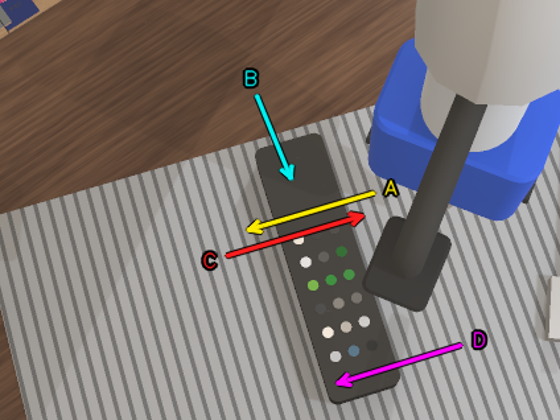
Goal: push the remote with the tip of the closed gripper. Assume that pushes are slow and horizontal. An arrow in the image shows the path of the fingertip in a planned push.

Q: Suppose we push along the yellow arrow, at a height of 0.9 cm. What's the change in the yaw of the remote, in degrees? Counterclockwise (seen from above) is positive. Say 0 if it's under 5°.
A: 40
